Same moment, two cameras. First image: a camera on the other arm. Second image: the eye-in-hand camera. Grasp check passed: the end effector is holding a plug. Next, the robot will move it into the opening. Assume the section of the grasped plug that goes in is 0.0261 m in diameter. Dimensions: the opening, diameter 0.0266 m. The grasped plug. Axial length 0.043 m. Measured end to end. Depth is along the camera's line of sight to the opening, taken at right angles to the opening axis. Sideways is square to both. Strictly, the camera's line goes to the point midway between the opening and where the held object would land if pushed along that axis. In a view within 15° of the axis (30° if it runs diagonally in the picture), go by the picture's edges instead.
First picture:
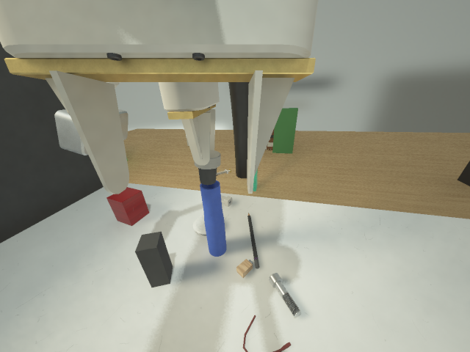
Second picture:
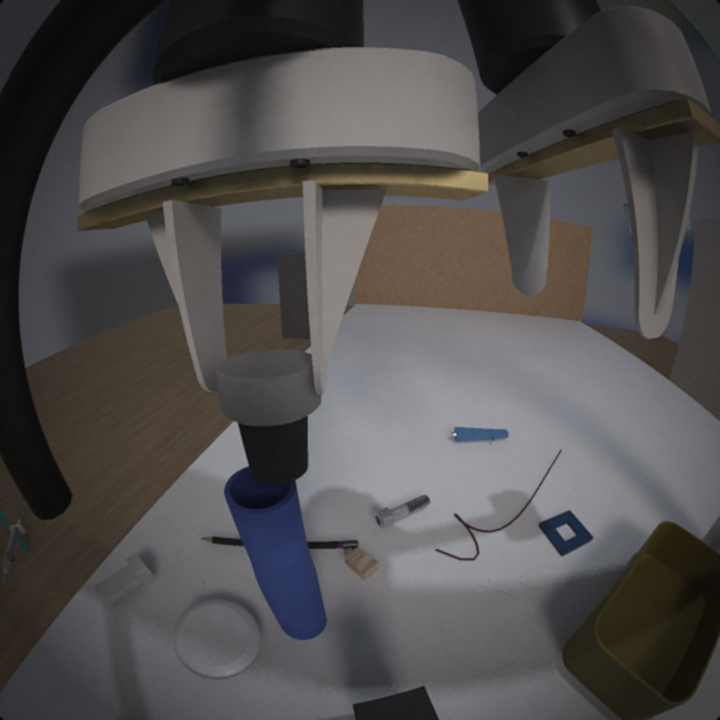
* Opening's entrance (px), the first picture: [209, 184]
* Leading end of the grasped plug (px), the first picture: [208, 180]
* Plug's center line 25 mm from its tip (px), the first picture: [207, 165]
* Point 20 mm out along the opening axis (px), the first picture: [208, 173]
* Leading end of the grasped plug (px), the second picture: [279, 466]
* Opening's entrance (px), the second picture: [259, 486]
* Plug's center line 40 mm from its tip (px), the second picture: [267, 369]
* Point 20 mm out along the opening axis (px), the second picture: [250, 449]
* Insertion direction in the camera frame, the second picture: [0.00, 0.93, 0.36]
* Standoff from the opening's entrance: 12.0 mm
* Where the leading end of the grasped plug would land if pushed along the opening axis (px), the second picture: [283, 487]
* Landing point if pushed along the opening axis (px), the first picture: [208, 187]
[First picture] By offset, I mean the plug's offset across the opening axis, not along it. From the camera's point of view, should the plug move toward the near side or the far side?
Toward the far side.
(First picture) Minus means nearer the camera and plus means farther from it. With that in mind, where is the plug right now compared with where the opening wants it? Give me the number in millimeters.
-10.0 mm
